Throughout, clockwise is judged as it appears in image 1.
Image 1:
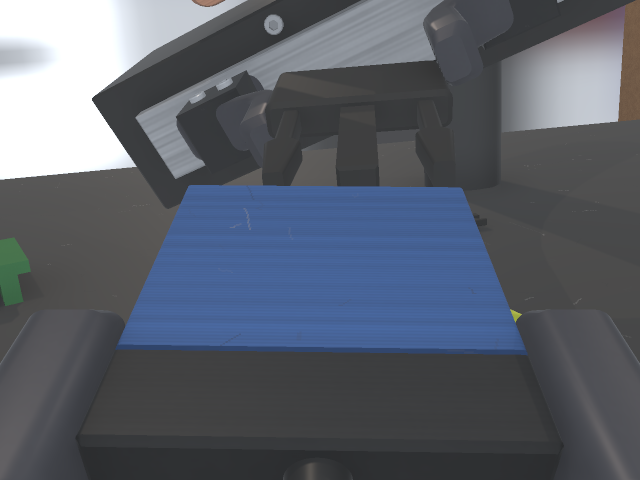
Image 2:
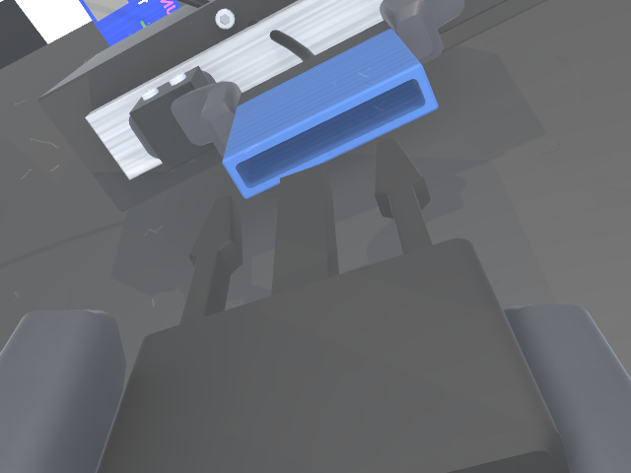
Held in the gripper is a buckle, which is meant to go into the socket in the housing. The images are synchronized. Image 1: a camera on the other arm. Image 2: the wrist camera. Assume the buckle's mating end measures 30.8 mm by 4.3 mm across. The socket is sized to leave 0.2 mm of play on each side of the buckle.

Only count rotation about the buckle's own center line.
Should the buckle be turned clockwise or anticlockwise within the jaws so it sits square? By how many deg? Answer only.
Anticlockwise, 21 degrees

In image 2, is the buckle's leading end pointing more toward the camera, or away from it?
Away

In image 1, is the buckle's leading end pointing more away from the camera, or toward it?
Toward
